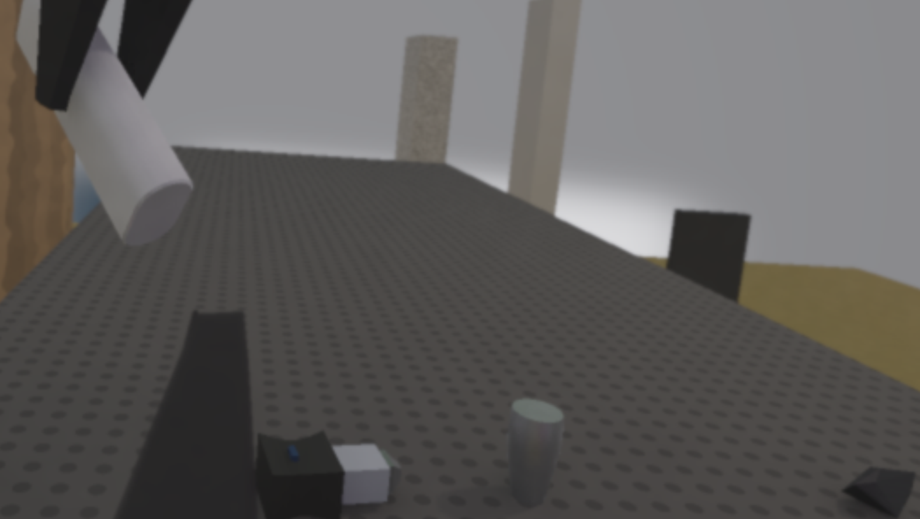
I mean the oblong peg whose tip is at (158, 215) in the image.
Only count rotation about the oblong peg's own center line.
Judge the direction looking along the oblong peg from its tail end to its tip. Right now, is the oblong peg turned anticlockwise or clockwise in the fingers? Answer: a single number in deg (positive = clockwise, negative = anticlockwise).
19
